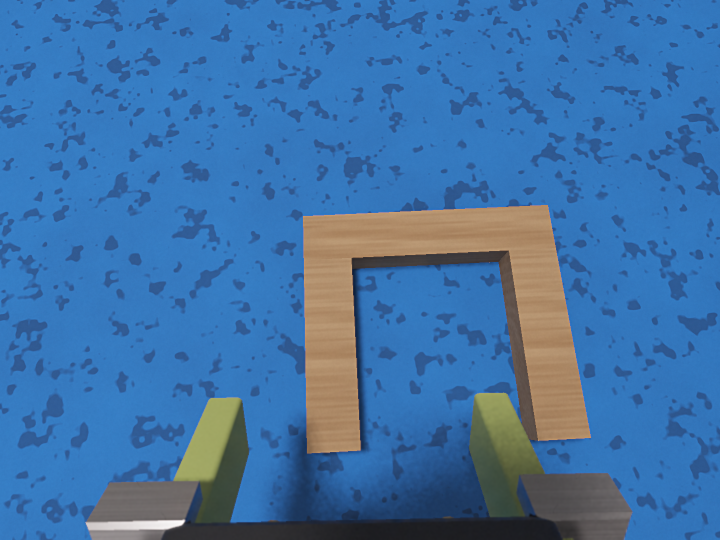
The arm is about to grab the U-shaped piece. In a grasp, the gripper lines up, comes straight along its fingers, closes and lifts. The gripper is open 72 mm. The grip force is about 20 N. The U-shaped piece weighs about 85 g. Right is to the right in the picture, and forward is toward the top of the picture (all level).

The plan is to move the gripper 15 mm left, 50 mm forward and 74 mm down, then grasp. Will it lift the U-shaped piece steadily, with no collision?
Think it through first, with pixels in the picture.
Open fingertips: [257, 319] and [401, 316]
Their height above the table: 12 mm
Way in: clear.
The fingers overlap it by 19 mm from their tips.
Width at the pads: 24 mm
Once gripped, the pads press on it head-on.
Weight: about 85 g
Center of mass: [431, 300]
The pads can hold that.
Answer: Yes.

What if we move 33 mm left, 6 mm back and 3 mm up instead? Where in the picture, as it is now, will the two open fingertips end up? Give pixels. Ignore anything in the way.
[136, 445] and [368, 441]

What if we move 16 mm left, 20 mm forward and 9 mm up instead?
[193, 360] and [422, 356]

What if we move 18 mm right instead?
[301, 426] and [526, 422]

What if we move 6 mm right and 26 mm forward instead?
[269, 345] and [482, 341]

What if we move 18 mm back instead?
[242, 488] and [475, 484]

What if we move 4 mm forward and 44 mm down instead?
[270, 412] and [445, 409]

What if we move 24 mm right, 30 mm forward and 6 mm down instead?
[323, 334] and [528, 331]

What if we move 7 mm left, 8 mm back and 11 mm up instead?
[213, 455] and [458, 450]
